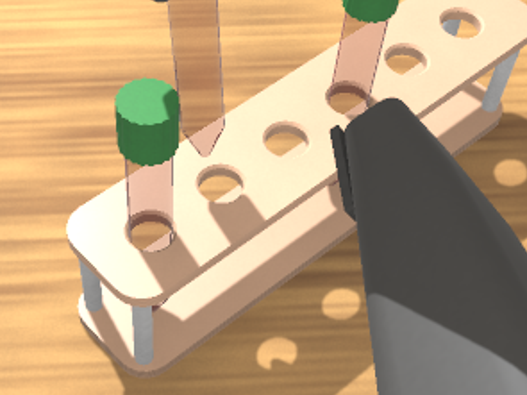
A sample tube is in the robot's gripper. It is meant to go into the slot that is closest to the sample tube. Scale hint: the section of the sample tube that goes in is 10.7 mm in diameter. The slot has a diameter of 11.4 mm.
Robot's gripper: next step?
Swing the sample tube's back end 5.4 deg right and 3.5 deg toward the camera, pivoting on its bottom. Shift the sample tube 4.5 mm right and 3.7 mm toward the camera. Then slide it straight in.

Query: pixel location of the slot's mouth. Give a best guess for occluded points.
(221, 183)

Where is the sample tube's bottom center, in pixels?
(205, 153)

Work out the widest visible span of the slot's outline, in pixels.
45

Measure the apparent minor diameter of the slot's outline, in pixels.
35

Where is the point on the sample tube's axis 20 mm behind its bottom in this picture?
(199, 91)

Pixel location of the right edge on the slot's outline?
(243, 184)

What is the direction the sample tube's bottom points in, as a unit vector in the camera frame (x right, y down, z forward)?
[0.08, 0.60, 0.80]

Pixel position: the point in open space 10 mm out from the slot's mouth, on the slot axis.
(223, 157)

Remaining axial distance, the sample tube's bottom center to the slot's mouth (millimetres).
6.8 mm

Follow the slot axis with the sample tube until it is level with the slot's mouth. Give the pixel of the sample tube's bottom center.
(204, 171)

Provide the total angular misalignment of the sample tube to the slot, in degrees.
6.4
